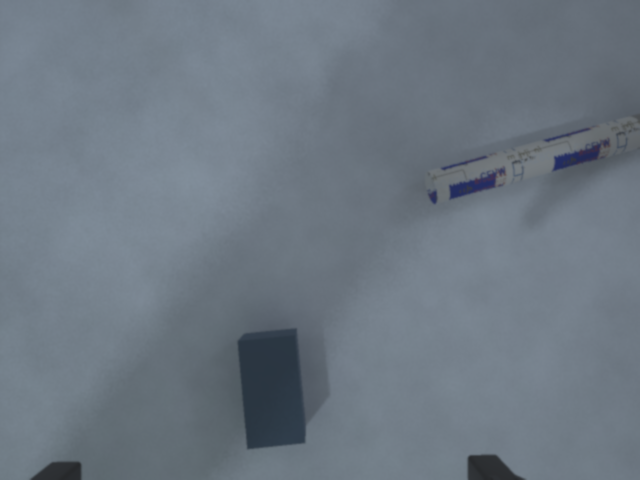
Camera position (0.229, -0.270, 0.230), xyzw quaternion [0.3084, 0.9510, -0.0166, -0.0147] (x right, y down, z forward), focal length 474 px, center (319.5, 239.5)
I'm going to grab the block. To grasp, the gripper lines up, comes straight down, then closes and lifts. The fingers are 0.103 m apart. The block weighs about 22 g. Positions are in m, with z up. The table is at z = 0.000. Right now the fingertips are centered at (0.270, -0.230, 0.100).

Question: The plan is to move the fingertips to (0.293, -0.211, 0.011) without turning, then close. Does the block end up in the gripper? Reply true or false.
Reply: false
